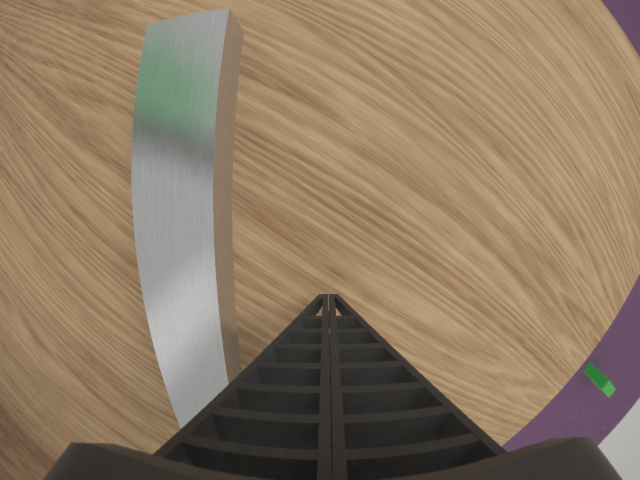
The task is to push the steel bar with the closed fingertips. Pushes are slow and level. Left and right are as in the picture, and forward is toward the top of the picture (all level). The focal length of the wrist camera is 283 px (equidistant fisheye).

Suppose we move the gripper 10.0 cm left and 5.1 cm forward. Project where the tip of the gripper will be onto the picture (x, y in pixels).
[118, 187]

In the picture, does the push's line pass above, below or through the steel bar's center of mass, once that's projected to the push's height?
Above it

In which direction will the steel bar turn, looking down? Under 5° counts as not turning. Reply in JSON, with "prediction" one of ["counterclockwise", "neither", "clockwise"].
{"prediction": "counterclockwise"}

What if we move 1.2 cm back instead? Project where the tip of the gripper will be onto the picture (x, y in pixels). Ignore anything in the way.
[328, 322]
